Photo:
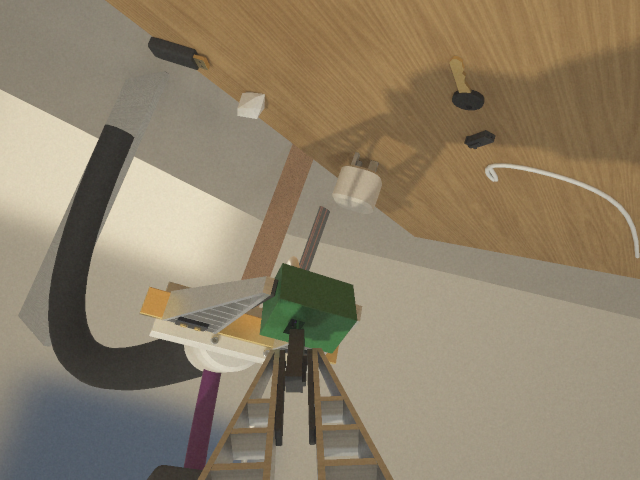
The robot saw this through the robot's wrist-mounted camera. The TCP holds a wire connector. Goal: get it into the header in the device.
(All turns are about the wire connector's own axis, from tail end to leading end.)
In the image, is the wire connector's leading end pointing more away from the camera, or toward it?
away
